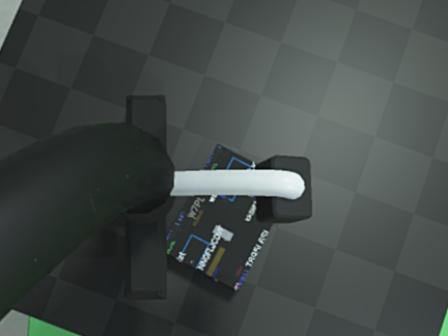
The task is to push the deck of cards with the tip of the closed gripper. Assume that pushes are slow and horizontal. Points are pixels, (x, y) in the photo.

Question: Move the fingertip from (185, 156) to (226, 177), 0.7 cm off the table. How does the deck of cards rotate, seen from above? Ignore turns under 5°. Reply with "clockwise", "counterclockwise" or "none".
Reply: clockwise
